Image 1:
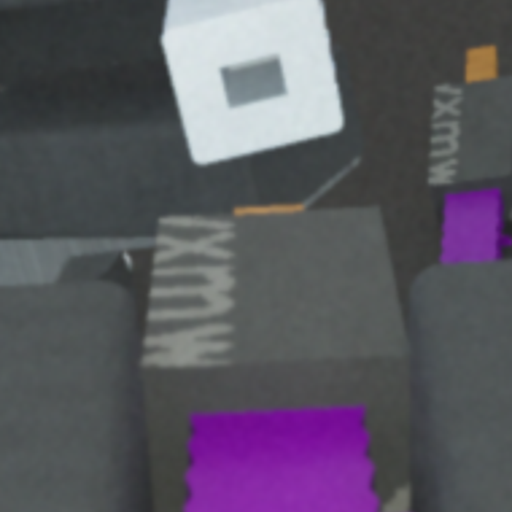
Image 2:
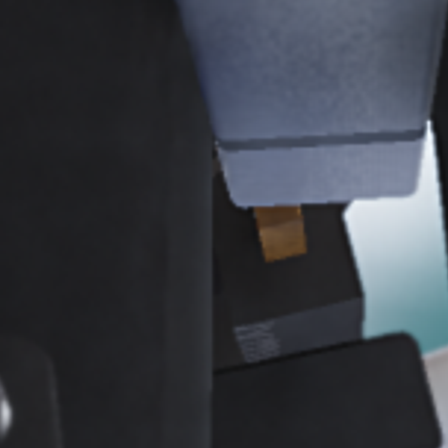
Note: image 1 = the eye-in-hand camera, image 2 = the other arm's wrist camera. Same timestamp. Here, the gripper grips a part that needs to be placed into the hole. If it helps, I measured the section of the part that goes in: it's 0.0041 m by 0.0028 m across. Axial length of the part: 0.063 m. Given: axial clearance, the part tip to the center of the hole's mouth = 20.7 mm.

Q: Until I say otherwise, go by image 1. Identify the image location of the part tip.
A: (269, 228)
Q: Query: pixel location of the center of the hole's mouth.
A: (253, 81)
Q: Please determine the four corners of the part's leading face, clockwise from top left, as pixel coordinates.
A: (234, 207), (303, 203), (304, 248), (236, 251)
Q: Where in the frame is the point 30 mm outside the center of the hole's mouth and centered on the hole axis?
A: (257, 232)
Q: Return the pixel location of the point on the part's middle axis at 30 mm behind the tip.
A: (279, 460)
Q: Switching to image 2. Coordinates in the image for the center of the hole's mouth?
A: (319, 98)
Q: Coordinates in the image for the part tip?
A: (273, 193)
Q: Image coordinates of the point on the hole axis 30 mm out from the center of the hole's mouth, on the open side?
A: (326, 224)
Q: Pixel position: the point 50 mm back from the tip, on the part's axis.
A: (296, 323)
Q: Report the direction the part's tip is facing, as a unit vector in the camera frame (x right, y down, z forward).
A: [-0.04, -0.26, -0.96]
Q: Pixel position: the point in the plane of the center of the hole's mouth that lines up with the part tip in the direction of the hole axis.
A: (256, 100)
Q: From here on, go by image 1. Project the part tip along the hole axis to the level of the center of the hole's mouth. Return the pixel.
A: (265, 125)
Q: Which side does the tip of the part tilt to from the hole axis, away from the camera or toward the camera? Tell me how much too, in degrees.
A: 0 degrees
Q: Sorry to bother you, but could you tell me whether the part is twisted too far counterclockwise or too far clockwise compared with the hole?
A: Clockwise
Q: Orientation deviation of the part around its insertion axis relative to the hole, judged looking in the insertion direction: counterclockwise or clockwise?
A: clockwise
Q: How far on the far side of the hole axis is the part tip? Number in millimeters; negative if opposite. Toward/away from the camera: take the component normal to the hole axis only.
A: 3.1
